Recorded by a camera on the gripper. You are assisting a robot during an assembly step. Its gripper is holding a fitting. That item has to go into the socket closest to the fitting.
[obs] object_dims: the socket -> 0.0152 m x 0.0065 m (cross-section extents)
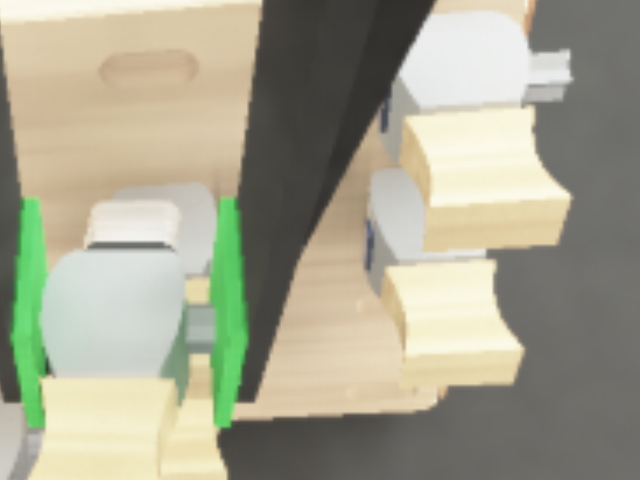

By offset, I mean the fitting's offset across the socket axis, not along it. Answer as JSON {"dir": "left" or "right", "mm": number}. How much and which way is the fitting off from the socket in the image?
{"dir": "left", "mm": 1.8}

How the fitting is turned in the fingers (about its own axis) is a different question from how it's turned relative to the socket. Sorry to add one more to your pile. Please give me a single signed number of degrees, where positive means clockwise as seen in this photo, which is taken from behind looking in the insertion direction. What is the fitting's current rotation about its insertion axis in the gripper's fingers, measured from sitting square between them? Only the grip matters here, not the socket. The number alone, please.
-5.2

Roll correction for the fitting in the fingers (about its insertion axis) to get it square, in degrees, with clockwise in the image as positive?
5.2°

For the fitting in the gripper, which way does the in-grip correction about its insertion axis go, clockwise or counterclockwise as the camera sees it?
clockwise

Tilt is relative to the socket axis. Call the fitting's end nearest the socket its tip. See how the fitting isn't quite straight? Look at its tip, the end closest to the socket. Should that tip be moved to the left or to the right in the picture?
Left

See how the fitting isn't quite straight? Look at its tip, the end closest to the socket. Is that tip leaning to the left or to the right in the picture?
Right

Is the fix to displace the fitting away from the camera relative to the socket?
No
